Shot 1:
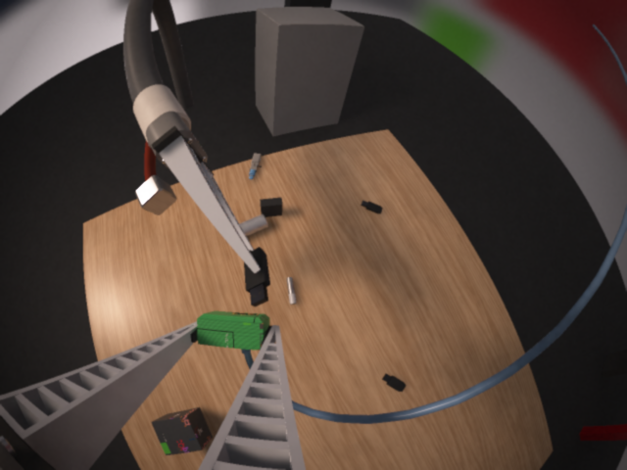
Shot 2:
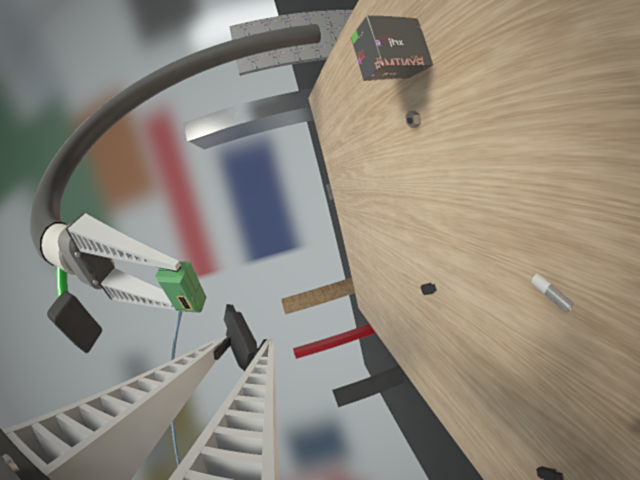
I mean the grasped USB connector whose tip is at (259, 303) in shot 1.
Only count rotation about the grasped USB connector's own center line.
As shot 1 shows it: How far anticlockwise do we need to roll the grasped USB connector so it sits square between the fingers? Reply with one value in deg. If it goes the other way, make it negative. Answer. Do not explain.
-22.3
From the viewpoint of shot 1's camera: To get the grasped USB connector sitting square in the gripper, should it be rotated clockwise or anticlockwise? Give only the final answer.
Clockwise
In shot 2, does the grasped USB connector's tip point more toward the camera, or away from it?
Away
